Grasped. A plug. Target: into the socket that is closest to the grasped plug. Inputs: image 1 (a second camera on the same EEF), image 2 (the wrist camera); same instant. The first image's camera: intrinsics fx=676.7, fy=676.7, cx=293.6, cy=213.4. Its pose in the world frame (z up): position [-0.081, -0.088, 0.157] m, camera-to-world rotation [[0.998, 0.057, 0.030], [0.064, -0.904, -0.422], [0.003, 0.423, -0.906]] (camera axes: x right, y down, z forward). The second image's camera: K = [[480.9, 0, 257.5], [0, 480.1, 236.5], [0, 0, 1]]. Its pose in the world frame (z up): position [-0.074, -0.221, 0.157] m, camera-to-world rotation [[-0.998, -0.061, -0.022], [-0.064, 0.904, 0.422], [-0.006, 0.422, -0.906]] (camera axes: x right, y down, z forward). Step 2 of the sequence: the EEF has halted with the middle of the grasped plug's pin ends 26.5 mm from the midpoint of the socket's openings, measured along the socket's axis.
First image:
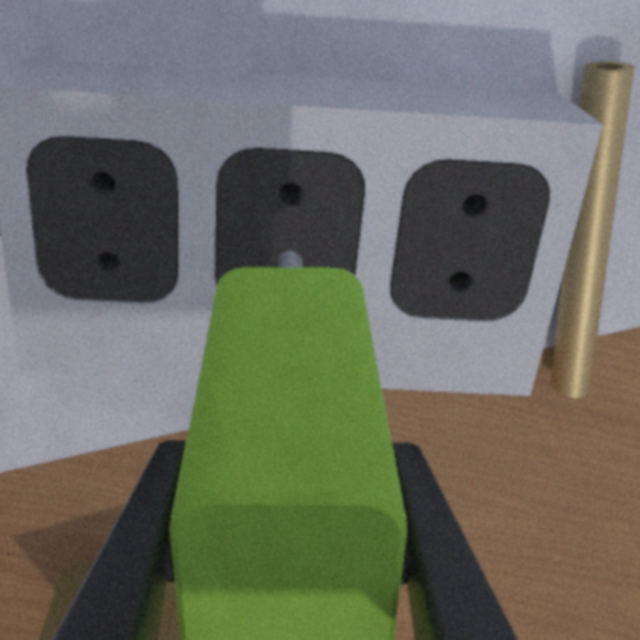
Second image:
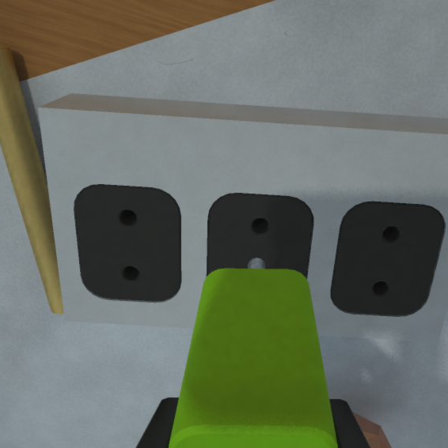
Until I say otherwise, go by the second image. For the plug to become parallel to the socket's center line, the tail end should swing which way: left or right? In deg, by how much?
0°

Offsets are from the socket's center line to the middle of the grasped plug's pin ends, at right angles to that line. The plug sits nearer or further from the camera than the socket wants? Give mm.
Nearer, 1.2 mm.

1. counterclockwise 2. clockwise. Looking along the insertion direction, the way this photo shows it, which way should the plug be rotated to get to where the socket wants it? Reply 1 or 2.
2

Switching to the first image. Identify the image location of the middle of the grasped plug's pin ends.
(289, 306)

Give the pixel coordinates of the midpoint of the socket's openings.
(287, 234)

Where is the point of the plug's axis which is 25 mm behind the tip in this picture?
(288, 397)

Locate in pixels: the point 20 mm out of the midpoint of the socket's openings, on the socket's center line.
(287, 282)

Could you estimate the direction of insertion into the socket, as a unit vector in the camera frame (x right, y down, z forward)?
[0.00, -0.42, 0.91]

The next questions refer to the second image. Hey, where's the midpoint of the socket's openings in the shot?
(258, 254)

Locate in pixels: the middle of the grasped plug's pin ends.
(256, 297)

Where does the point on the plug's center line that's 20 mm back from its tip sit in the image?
(255, 346)

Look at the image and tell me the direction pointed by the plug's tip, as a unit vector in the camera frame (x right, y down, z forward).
[0.01, -0.42, 0.91]

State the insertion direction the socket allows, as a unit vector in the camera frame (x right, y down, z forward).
[0.01, -0.42, 0.91]

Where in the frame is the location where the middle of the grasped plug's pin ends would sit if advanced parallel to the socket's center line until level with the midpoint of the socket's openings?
(257, 251)

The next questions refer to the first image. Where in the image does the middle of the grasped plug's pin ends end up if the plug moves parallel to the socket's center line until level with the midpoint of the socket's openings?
(289, 239)
